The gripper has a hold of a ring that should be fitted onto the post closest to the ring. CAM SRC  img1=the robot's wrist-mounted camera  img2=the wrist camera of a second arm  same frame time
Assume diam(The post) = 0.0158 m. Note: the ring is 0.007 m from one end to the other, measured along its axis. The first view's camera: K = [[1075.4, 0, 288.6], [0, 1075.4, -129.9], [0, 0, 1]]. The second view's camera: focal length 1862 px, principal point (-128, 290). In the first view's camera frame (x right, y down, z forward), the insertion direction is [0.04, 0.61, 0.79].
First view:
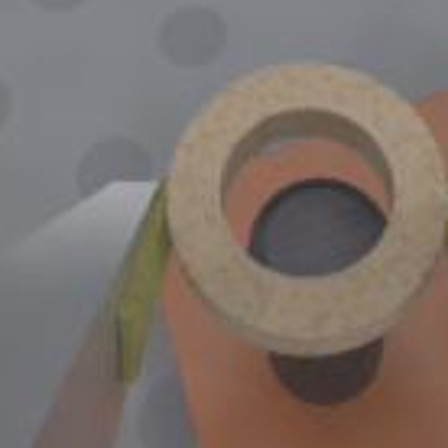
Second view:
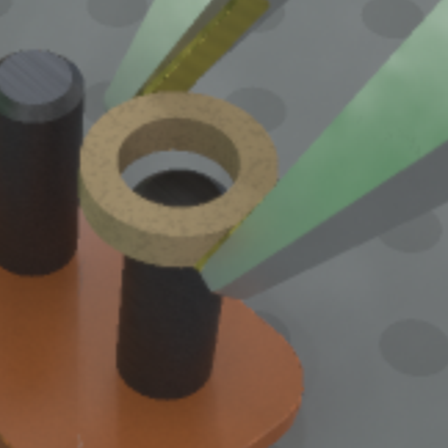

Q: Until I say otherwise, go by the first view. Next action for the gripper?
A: Move the ring 1.2 mm to the right and 1.8 mm nearer to the camera. Then push it straight on.
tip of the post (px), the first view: (320, 242)
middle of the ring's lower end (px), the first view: (307, 214)
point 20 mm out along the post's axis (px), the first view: (317, 170)
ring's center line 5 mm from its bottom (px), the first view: (307, 196)
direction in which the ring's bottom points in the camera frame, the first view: [0.02, 0.61, 0.79]
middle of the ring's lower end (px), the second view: (175, 194)
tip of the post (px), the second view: (181, 200)
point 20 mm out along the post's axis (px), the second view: (192, 107)
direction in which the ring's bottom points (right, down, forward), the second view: [0.07, 0.62, 0.78]
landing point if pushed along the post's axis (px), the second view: (174, 209)
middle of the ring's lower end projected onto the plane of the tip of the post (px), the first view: (308, 225)
